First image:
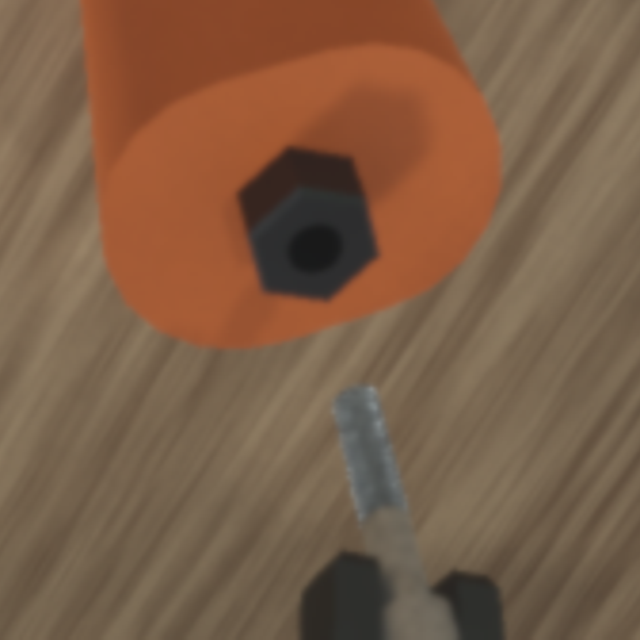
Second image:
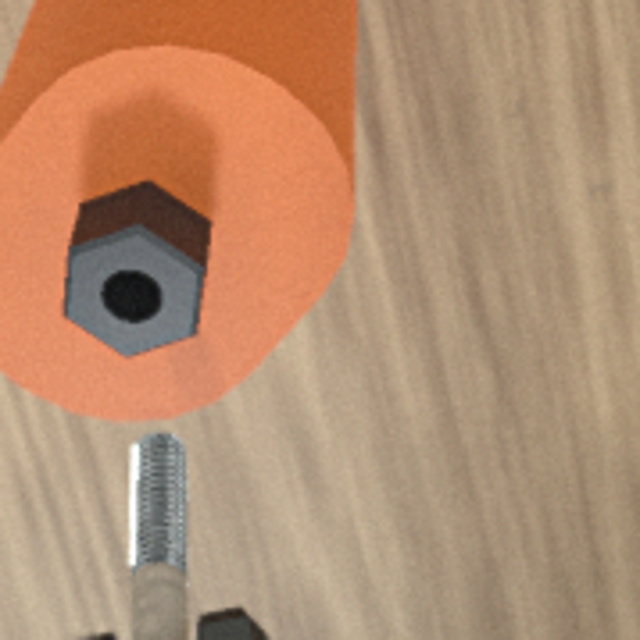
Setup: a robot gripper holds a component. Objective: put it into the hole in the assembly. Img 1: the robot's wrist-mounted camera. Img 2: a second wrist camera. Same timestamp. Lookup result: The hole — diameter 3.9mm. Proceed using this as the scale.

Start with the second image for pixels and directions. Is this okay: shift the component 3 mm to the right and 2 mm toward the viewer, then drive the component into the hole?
No. That move goes the wrong way. Swing the component's rear end 7 degrees to the left and 5 degrees toward the viewer, pivoting on its tip. Shift the component 3 mm to the left and 2 mm toward the viewer. Then push it straight in.
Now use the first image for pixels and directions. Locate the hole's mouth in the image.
(315, 249)
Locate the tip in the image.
(355, 400)
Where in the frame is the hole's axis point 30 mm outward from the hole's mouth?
(422, 618)
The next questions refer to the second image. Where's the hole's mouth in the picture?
(132, 296)
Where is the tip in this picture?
(160, 449)
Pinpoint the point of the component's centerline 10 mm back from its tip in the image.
(159, 605)
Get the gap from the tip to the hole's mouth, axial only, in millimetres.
10
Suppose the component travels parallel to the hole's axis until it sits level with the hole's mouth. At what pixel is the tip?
(179, 330)
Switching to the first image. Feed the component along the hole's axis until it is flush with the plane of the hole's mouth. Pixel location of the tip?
(324, 292)
